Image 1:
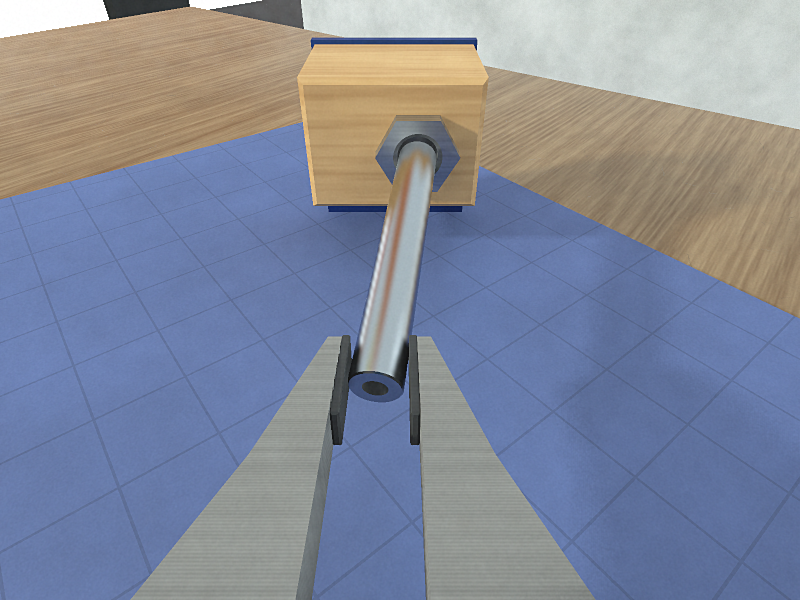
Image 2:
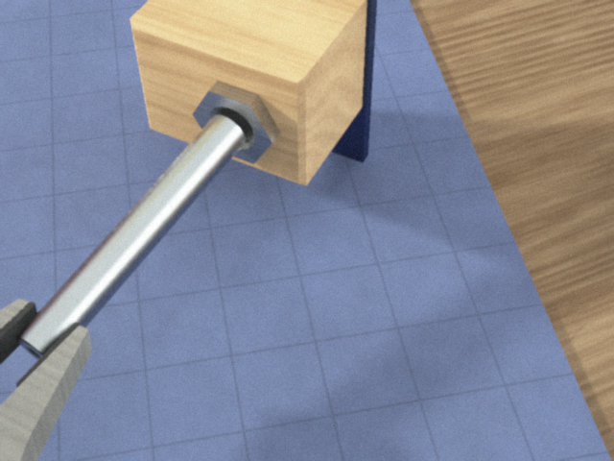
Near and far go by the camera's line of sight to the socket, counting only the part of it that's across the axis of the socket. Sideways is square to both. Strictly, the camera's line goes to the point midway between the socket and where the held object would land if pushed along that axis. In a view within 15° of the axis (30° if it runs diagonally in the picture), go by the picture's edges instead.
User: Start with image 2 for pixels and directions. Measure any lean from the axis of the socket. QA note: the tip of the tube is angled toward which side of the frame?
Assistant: Right
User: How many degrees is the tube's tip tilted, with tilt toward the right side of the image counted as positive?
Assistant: 1.7°
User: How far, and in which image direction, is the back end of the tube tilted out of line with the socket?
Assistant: 1.7° to the left
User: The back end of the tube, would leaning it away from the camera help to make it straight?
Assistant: No
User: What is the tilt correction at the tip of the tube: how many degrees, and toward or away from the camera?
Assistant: 11.4° away from the camera
